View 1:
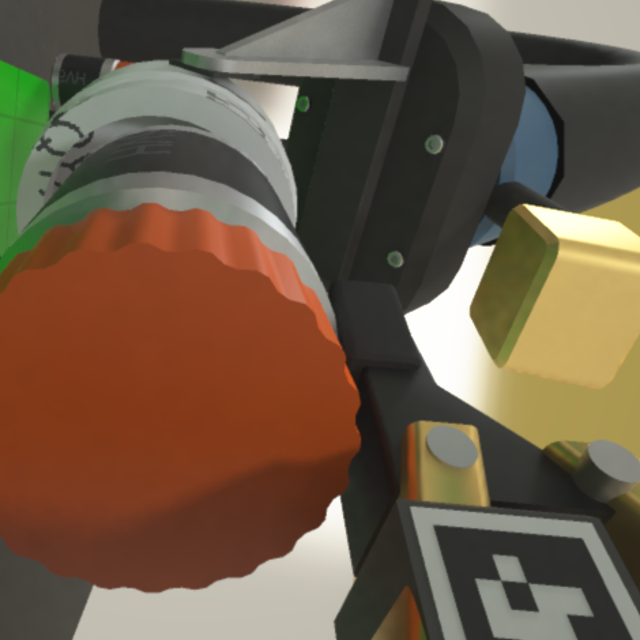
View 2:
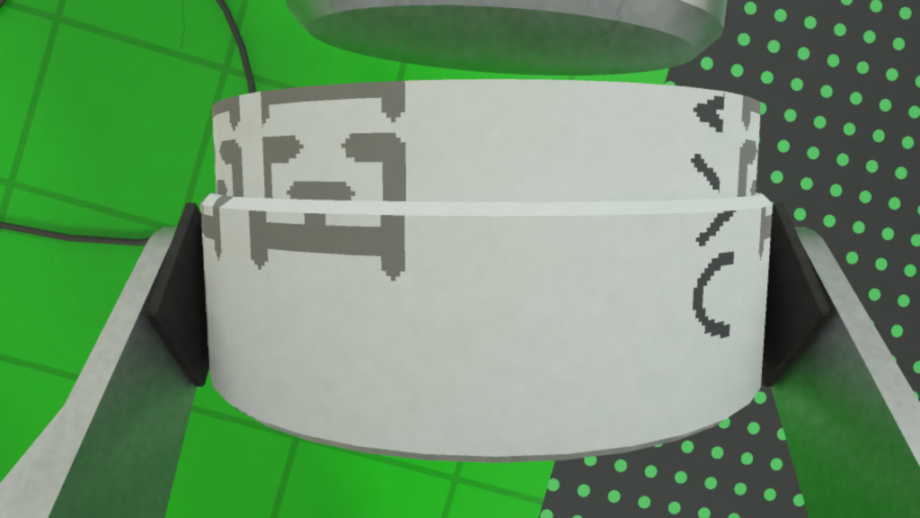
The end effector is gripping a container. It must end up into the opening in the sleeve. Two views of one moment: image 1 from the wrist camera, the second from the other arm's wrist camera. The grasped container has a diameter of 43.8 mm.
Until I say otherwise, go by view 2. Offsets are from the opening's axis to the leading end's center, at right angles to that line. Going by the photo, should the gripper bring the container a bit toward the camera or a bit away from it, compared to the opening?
A bit away from the camera, 3 mm.
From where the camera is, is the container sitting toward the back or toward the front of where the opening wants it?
front
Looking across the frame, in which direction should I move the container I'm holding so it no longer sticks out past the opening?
To the left.
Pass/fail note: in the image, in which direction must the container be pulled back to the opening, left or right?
Left
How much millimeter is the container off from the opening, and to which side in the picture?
2 mm to the right
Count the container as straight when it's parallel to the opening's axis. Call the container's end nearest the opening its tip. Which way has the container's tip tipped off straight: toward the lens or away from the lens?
Away from the lens, by 2°.
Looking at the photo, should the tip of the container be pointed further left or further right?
It should be pointed further right.
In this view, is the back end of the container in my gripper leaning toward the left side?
No
